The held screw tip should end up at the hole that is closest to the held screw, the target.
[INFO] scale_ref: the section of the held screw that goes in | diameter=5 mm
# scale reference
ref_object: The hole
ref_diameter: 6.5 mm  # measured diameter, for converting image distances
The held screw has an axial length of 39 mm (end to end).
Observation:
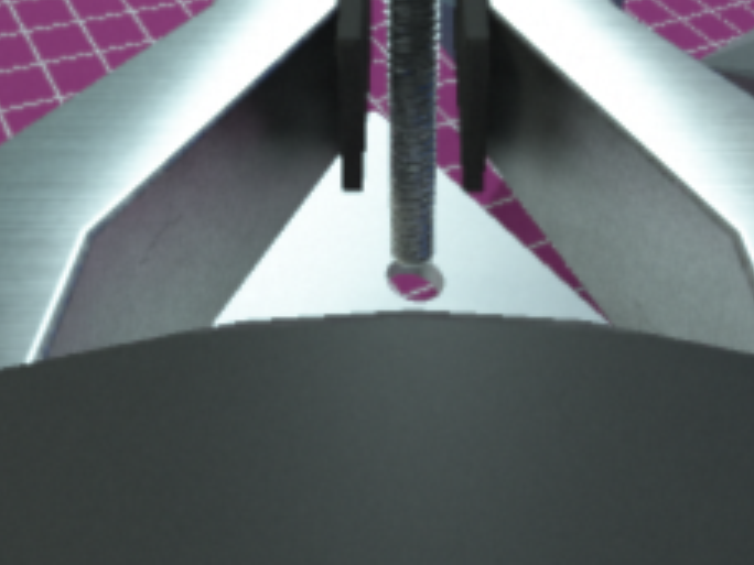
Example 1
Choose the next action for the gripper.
Swing the held screw's upper end 10° right, pivoting on its lower end. Shift the held screw 0.9 mm right and 1.1 mm farther from the camera. Then guide it straight in.
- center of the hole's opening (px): (415, 278)
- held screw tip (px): (412, 251)
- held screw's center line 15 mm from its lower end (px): (412, 137)
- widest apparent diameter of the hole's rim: 60 px
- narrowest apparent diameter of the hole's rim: 45 px
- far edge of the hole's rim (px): (420, 256)
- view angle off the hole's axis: 45°
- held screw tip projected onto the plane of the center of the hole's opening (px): (405, 283)
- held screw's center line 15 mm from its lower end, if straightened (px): (438, 139)
